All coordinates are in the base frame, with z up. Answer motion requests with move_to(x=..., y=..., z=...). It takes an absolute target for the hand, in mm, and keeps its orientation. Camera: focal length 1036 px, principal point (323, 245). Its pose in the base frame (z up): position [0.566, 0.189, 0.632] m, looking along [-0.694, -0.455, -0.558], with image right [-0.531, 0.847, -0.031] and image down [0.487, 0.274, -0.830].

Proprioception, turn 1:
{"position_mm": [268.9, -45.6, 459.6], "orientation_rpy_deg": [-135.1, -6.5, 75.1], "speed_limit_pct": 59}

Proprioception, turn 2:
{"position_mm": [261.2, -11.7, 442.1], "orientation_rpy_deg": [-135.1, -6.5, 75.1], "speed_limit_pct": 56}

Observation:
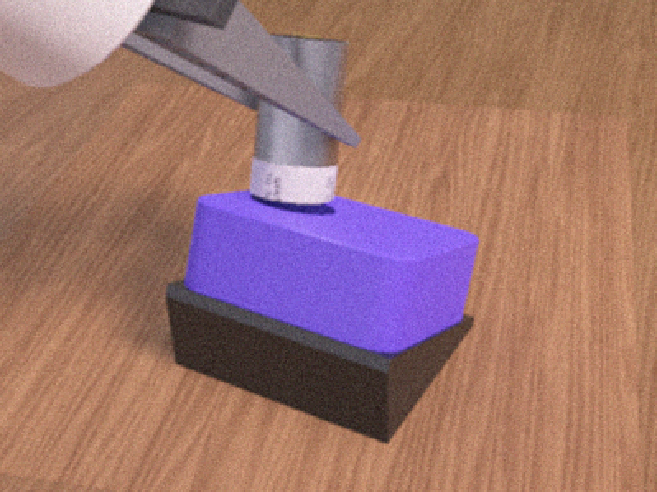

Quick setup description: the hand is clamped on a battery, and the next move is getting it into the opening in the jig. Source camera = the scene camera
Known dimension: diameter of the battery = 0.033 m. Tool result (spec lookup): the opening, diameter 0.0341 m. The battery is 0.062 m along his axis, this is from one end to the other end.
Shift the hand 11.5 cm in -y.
move_to(x=261.2, y=-126.7, z=442.1)

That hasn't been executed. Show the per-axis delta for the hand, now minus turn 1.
[-7.7, 33.9, -17.5]
